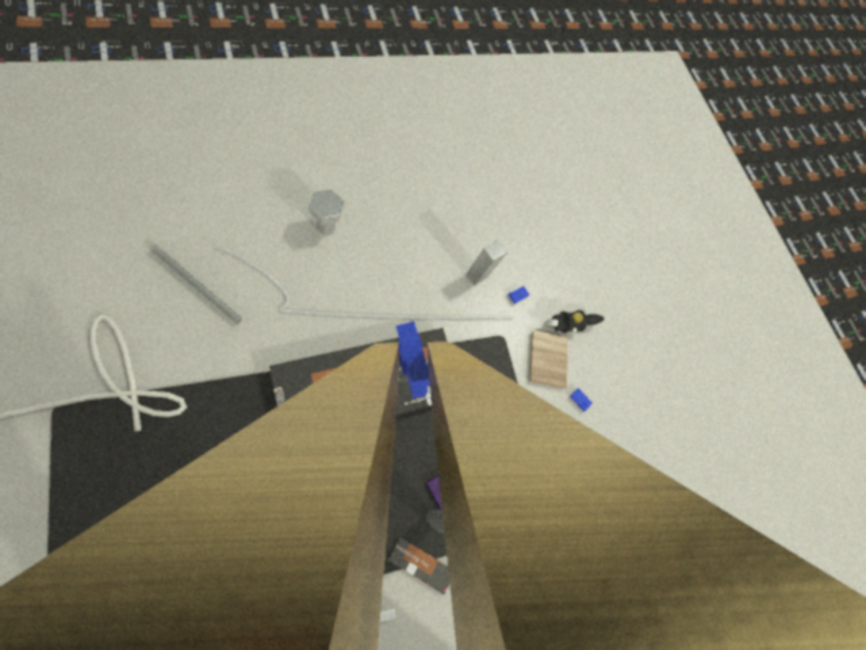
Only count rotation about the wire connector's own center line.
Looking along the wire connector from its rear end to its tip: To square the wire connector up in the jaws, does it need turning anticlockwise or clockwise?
Clockwise
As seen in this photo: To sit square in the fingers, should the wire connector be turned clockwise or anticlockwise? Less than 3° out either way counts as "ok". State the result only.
Clockwise
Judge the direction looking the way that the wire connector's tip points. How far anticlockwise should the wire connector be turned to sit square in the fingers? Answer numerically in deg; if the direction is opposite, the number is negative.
-15
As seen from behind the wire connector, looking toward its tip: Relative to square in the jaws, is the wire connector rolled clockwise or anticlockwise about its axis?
Anticlockwise
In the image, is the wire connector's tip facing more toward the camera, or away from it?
Away
